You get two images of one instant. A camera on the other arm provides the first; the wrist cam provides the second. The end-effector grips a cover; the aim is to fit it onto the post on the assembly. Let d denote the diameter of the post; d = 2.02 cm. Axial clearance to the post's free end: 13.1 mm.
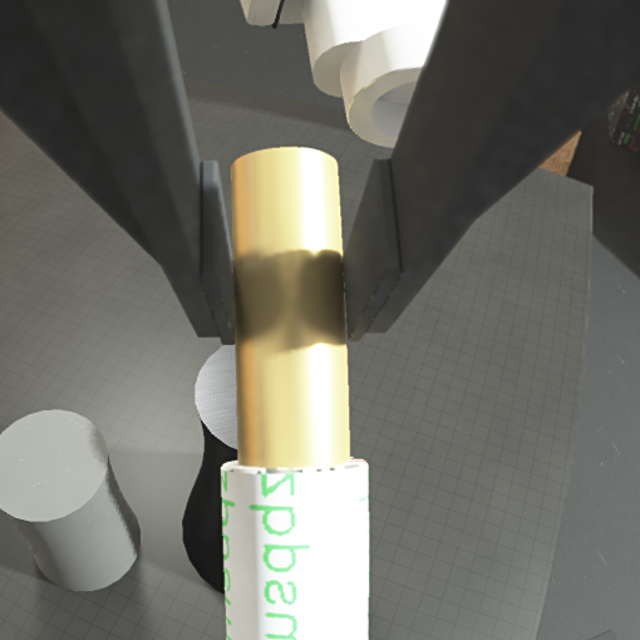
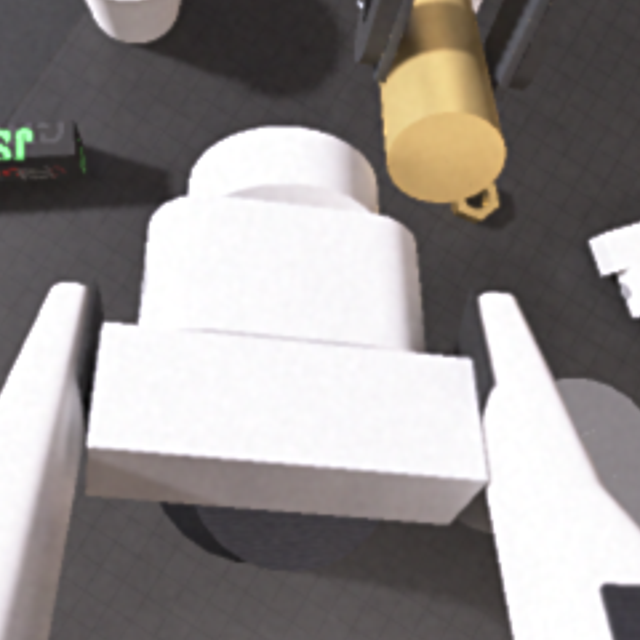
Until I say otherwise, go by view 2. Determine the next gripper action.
Swing the cover's tail end 10° closer to the camera, pivoting on its leading end. Move the cover 27.3 mm right and 6.9 mm farther from the camera. Then slide it straight on.
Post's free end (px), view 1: (284, 167)
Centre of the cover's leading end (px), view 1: (420, 110)
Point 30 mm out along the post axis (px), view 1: (277, 36)
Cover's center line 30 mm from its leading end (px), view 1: (393, 6)
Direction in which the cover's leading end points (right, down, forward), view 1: [0.07, 0.98, -0.21]
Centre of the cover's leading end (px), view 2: (283, 189)
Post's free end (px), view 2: (445, 159)
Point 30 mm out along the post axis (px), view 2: (464, 285)
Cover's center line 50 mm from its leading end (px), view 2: (281, 484)
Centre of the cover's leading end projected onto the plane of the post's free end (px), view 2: (284, 139)
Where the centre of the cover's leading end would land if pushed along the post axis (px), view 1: (427, 170)

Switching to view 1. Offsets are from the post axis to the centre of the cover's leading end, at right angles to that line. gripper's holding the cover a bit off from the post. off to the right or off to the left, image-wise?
to the right

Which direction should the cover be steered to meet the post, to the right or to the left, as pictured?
It should be steered to the left.
